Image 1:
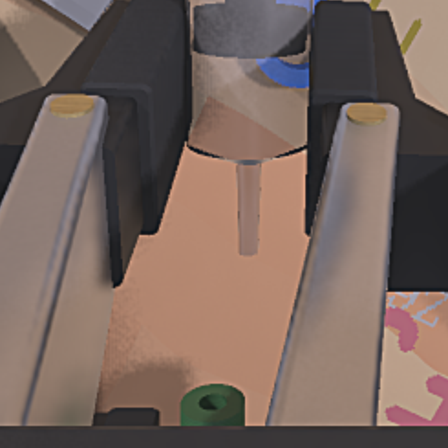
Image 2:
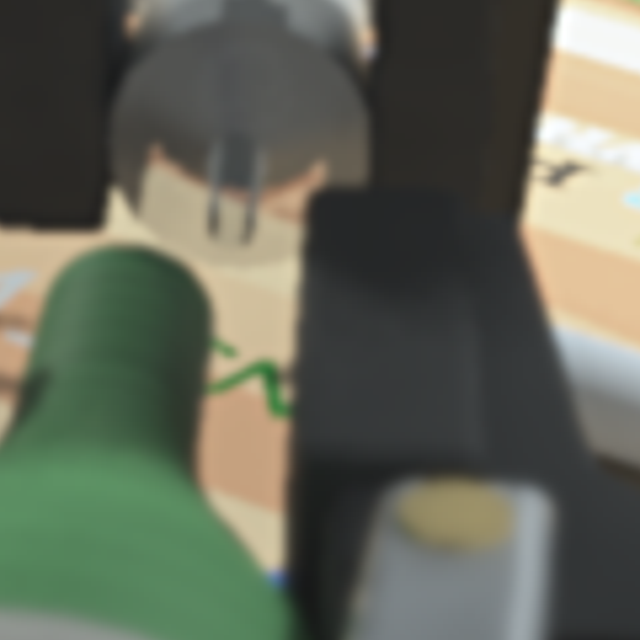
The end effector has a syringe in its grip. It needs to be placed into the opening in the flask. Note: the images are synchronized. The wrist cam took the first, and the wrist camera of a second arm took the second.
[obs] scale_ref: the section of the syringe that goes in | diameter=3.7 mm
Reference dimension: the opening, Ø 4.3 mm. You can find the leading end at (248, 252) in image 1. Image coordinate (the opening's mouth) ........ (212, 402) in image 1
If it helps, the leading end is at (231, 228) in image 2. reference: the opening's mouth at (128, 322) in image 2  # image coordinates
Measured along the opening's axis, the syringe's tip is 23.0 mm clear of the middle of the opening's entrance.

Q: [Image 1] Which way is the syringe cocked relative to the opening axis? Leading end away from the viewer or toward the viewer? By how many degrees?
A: Toward, 3 degrees

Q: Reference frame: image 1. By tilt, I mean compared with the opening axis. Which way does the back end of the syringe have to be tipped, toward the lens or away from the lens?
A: Toward the lens

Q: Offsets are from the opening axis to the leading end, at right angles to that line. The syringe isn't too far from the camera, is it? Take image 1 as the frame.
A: Yes, it is.

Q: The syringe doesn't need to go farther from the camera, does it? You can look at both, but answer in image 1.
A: No, it doesn't.
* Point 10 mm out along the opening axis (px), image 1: (213, 342)
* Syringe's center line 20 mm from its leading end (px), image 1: (249, 125)
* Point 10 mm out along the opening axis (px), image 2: (143, 252)
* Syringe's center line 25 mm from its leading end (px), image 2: (243, 113)
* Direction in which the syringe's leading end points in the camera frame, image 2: [0.05, 0.33, -0.94]
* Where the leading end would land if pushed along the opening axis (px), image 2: (210, 384)
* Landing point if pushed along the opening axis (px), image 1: (245, 388)

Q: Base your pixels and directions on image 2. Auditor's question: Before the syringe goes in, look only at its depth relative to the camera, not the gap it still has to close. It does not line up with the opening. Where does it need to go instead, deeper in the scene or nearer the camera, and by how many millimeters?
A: Nearer the camera, 3 mm

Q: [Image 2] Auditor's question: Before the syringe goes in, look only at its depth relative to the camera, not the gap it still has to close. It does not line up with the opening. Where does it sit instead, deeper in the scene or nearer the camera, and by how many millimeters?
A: Deeper in the scene, 3 mm
